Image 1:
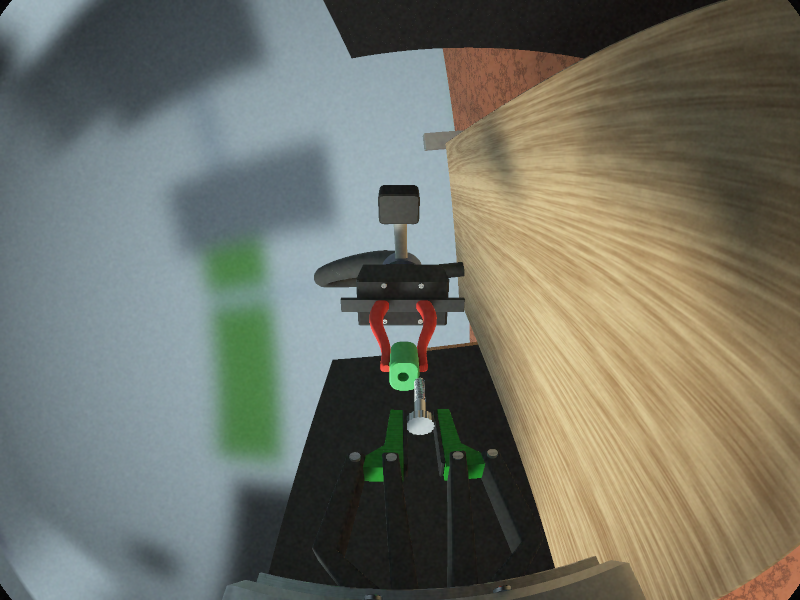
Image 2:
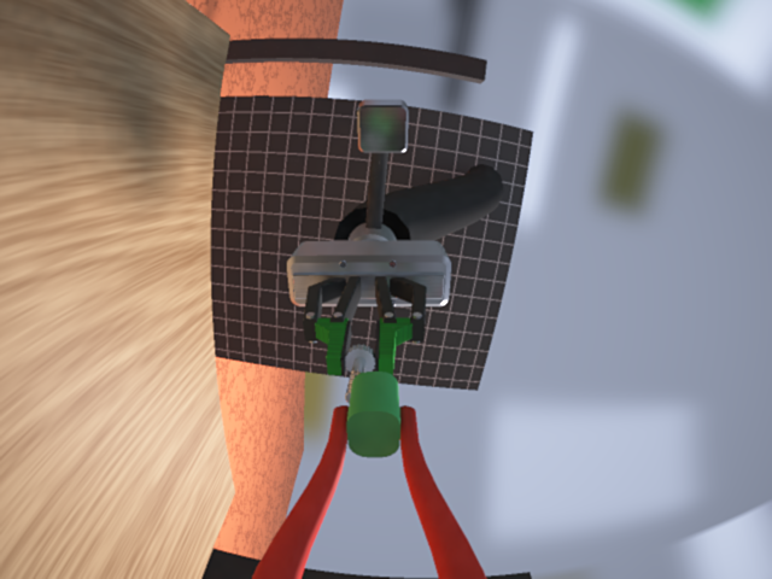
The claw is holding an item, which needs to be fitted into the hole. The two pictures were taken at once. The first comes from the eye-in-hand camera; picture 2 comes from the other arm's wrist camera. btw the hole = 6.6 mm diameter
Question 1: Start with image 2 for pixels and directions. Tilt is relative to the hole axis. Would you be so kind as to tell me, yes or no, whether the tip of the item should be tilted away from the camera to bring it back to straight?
Yes
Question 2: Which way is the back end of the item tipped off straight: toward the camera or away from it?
The back end is tipped away from the camera.
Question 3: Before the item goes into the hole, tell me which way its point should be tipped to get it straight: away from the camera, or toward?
Away
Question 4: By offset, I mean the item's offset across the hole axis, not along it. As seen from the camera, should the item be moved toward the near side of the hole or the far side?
near
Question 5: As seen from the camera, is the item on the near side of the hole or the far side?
far
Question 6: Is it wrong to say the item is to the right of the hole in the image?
Yes
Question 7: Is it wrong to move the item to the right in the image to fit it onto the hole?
No
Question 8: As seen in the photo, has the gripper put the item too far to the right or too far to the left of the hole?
It has put it too far to the left.
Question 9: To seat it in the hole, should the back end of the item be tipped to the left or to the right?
left
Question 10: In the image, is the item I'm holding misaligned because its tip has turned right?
No
